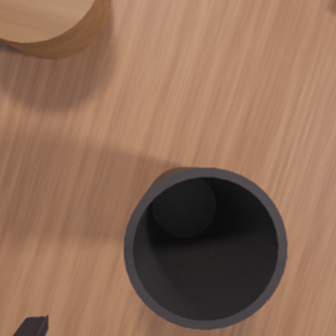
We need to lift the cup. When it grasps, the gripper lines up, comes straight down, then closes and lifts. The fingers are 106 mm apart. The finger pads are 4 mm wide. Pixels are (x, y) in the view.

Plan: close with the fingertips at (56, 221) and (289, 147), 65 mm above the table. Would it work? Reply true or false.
false
